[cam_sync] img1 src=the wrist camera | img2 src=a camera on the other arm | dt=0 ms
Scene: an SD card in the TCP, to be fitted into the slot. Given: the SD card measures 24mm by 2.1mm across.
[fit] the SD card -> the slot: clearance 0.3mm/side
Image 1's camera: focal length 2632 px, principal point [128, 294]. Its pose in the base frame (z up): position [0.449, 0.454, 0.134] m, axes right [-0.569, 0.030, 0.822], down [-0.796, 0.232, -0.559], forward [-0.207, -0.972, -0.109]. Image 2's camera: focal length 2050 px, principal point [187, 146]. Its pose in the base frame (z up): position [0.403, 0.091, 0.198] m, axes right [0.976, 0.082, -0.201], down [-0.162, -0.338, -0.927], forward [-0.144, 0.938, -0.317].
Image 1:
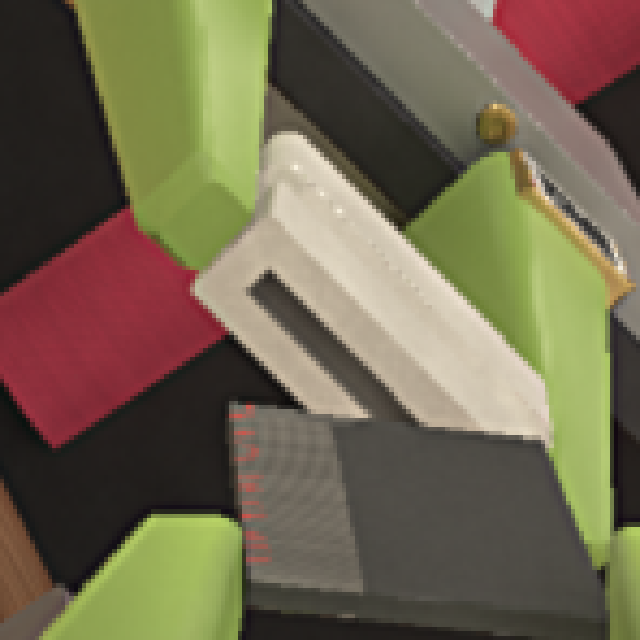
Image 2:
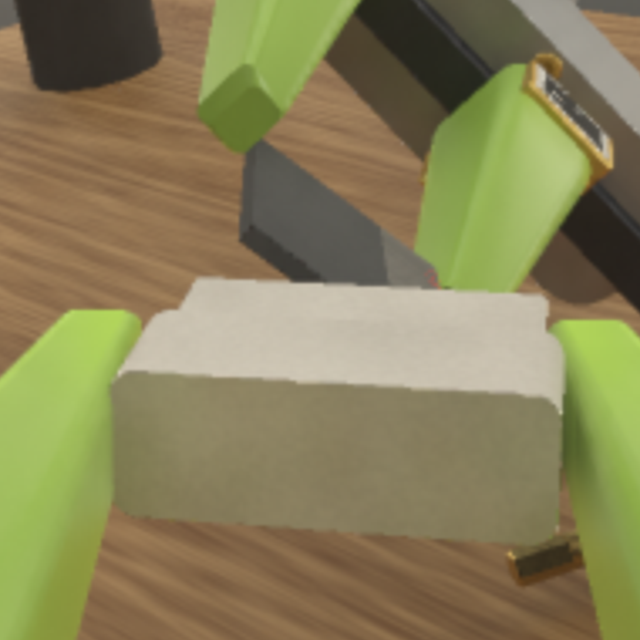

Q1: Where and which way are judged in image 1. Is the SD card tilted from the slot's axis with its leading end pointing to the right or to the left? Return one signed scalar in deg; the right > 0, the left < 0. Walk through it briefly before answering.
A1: Leading end at [384, 432]
30 mm back along its center line: [427, 600]
If it were straight, that would be at [375, 565]
The difference has a component of 54.4 px to the right
At about 15.42 px/mm, that's 54.4 / 15.42 = 3.5 mm
Its rear end leans asin(3.5 / 30) = 7° that way, so its leading end points to the left
=> -7
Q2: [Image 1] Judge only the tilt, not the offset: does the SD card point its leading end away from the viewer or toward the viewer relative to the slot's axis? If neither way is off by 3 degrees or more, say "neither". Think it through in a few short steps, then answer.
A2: If it were straight, the SD card would be seen about 17° from end-on
It's seen about 22° from end-on
Its rear end leans 22 - 17 = 5° away from the viewer, so its leading end points toward the viewer
=> toward
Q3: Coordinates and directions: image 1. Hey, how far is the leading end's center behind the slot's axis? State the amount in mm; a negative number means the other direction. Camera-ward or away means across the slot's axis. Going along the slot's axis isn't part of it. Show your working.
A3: Image 1: leading end at [384, 432], slot at [366, 390]
Image 2: leading end at [350, 310], slot at [367, 334]
Let g be the gap along the axis, d the offset away from image 1's camera, and s the offset to the right in image 1
s ≈ 1.6 mm
In image 1 it looks 3.1 mm out along the axis: 0.27 g + 0.96 d - 0.01 s = 3.1
In image 2 it looks 1.6 mm out along the axis: 0.34 g - 0.84 d + 0.42 s = 1.6
Solving: g = 6.3 mm, d = 1.5 mm
=> 1.5
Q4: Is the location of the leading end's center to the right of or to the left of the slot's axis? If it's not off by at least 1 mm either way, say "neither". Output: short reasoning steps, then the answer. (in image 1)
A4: Leading end at [384, 432], slot at [366, 390]
Gap along the axis ≈ 6.3 mm
Pushed straight in, it lands at [386, 409]
Its miss has a component of 21.0 px to the right
Scale that way ≈ 12.81 px/mm
Offset = 21.0 / 12.81 = 1.6 mm
=> right
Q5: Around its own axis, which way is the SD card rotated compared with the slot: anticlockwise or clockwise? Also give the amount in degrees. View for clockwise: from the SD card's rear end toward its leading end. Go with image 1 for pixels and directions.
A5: anticlockwise, 37 degrees
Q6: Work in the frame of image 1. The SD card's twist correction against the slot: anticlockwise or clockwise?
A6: The twist correction is clockwise.
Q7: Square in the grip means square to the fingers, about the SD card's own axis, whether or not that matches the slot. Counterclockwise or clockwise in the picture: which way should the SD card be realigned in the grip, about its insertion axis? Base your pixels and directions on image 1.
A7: counterclockwise
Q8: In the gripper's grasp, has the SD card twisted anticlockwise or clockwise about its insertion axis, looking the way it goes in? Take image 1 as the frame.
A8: Clockwise
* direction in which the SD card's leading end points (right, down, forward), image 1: [0.00, -0.31, 0.95]
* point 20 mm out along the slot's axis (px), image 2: [387, 267]
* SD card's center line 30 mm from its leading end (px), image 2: [341, 213]
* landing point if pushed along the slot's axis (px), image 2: [342, 332]
